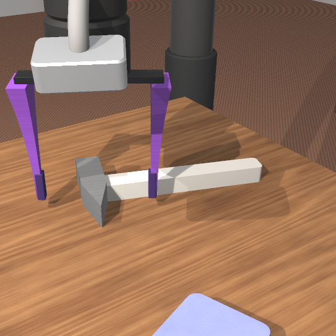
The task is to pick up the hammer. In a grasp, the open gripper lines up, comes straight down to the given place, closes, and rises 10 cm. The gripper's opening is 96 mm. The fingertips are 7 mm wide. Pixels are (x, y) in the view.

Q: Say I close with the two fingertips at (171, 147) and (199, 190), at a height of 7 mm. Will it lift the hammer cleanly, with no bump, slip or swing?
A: No
